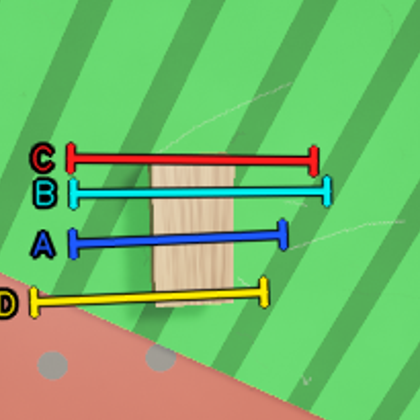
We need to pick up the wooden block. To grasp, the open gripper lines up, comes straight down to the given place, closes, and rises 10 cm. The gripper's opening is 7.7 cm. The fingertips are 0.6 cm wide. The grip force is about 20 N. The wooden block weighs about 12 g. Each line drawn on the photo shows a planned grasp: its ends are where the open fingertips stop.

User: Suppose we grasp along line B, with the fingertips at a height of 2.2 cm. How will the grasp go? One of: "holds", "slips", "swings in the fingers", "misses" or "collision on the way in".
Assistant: misses
